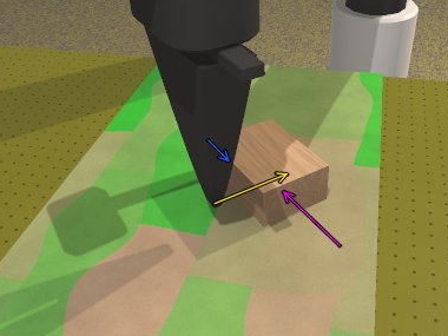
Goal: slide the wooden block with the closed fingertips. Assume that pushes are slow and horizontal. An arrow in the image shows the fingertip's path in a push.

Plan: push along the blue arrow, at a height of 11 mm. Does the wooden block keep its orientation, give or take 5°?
No
